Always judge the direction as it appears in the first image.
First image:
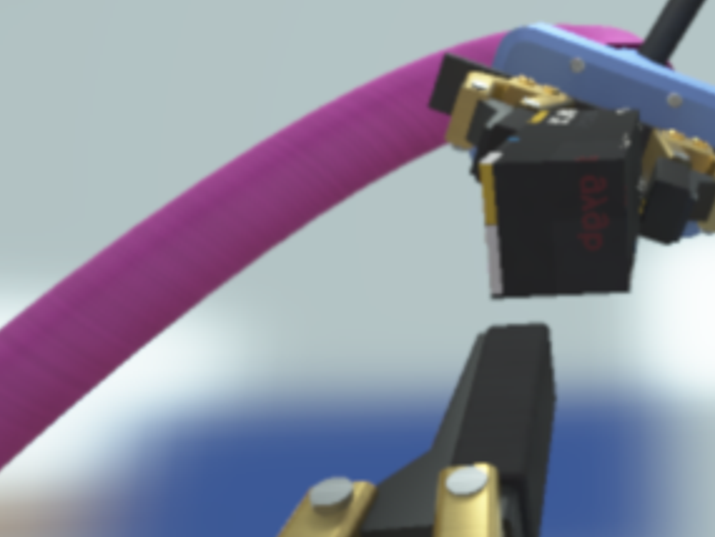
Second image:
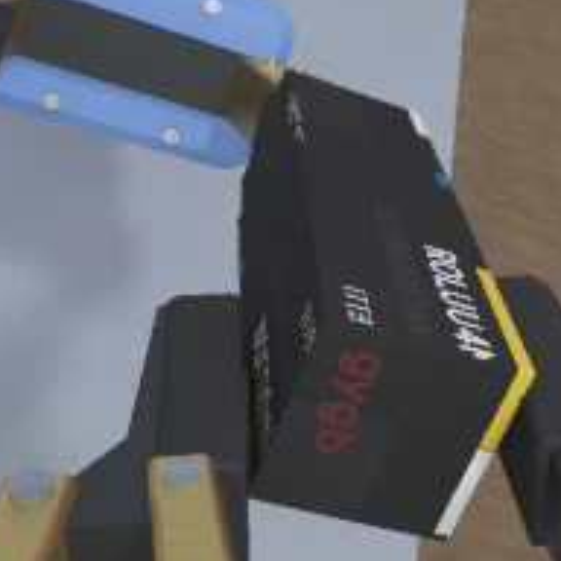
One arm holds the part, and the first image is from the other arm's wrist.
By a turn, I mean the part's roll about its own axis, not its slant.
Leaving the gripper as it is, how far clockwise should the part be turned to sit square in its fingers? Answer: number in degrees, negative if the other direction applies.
+22
